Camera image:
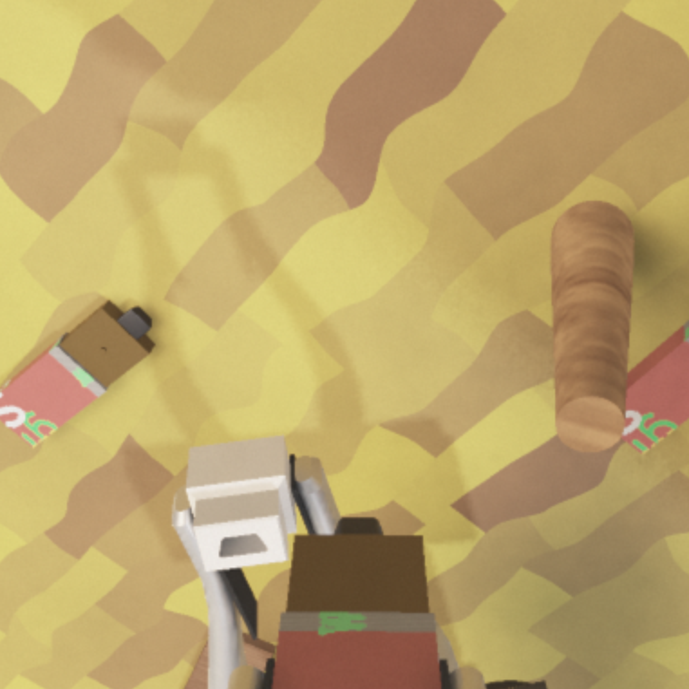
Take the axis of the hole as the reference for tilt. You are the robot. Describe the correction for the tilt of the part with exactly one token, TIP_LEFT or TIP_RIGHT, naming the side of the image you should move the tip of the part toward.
TIP_LEFT
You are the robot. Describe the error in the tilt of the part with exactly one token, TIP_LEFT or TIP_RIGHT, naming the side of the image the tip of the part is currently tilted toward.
TIP_RIGHT
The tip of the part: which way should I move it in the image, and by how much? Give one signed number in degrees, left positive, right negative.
4°
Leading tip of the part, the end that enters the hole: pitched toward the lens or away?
Away
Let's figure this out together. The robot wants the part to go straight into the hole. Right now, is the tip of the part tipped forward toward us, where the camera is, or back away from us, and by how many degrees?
Back away from us, 9 degrees.
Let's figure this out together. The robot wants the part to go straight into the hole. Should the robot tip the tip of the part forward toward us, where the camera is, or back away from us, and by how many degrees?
Forward toward us, 9 degrees.
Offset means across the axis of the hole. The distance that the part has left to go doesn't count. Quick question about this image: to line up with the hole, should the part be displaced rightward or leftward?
It should be displaced leftward.
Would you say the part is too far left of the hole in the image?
No
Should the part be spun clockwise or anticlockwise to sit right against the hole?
anticlockwise
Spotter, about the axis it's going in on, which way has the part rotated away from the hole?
Clockwise
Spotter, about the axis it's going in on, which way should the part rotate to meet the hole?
Counterclockwise
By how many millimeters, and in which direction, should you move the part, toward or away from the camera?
12.3 mm away from the camera
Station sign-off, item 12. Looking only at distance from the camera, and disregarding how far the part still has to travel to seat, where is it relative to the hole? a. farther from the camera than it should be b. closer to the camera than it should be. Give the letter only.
b
